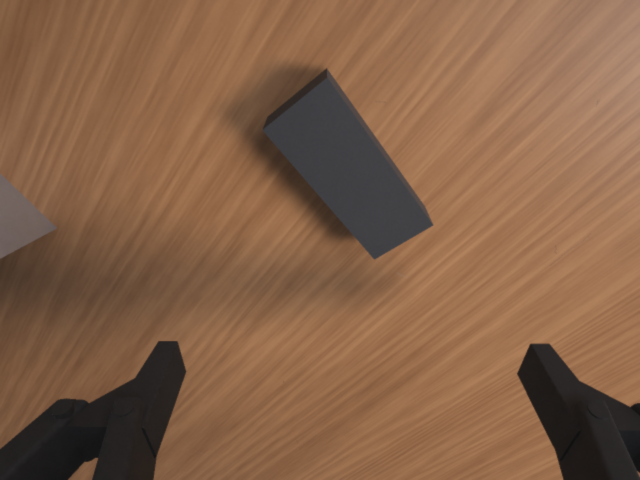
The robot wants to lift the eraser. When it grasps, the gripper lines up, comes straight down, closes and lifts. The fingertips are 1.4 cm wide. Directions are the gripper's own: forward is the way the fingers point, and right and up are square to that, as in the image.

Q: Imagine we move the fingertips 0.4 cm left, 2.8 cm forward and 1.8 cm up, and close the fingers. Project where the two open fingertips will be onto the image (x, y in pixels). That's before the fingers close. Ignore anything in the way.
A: (183, 255) and (491, 257)

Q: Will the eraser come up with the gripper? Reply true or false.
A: false

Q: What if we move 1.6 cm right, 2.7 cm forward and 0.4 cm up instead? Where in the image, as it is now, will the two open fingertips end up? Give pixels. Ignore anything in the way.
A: (247, 290) and (539, 292)

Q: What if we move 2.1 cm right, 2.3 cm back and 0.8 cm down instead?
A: (240, 445) and (627, 447)
